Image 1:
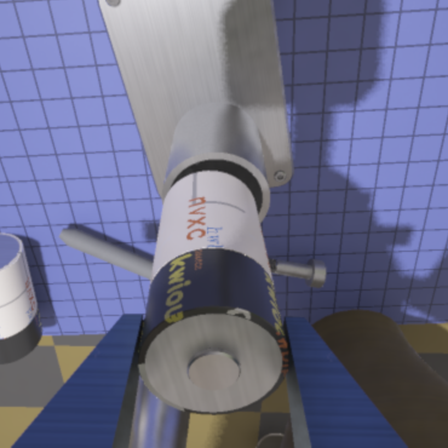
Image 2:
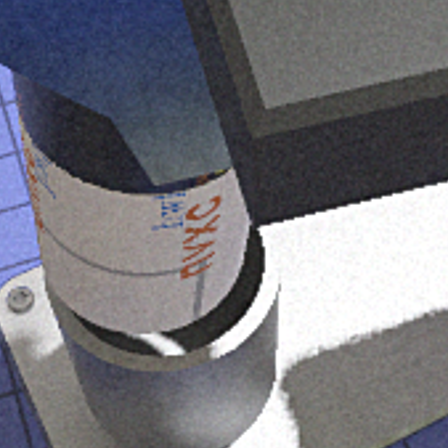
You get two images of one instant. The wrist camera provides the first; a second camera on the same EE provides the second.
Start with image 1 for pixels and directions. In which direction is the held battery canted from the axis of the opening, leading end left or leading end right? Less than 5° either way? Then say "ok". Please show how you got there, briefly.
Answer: Leading end at [209, 212]
50 mm back along its center line: [213, 366]
If it were straight, that would be at [203, 383]
The difference has a component of 9.8 px right
At about 5.78 px/mm, that's 9.8 / 5.78 = 1.7 mm
Its back end leans asin(1.7 / 50) = 2° that way, so its leading end points left
Answer: ok

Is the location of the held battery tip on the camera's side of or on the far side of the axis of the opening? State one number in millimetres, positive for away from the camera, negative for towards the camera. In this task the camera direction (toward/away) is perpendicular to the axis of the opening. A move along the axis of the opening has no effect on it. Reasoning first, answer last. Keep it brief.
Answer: Image 1: leading end at [209, 212], opening at [215, 199]
Image 2: leading end at [142, 239], opening at [162, 260]
Let g be the gap along the axis, d the offset away from image 1's camera, and s the offset to the right in image 1
s ≈ -1.7 mm
In image 1 it looks 3.5 mm out along the axis: 0.57 g + 0.82 d + 0.01 s = 3.5
In image 2 it looks -2.1 mm across the axis (right is positive): -1.0 d + 0.08 s = -2.1
Solving: g = 3.3 mm, d = 2.0 mm
Answer: 2.0

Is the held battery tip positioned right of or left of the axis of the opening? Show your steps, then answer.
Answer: Leading end at [209, 212], opening at [215, 199]
Gap along the axis ≈ 3.3 mm
Pushed straight in, it lands at [209, 205]
Its miss has a component of 6.1 px left
Scale that way ≈ 3.53 px/mm
Offset = 6.1 / 3.53 = 1.7 mm
Answer: left

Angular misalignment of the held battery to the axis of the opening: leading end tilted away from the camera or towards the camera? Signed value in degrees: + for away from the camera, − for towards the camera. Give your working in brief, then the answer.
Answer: Leading end at [209, 212]
50 mm back along its center line: [213, 366]
If it were straight, that would be at [203, 383]
The difference has a component of 16.4 px towards the camera
At about 3.6 px/mm, that's 16.4 / 3.6 = 4.6 mm
Its back end leans asin(4.6 / 50) = 5° that way, so its leading end points away from the camera
Answer: 5
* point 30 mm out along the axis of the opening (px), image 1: [214, 278]
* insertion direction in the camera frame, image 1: [0.02, -0.49, 0.87]
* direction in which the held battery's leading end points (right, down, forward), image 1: [-0.02, -0.41, 0.91]
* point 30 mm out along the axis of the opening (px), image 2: [142, 130]
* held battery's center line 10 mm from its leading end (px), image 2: [143, 201]
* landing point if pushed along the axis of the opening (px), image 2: [144, 251]

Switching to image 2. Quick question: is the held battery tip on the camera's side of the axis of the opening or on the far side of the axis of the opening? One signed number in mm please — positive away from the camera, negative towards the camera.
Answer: 1.6

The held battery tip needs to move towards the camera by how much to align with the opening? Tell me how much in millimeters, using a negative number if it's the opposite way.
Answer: 1.6
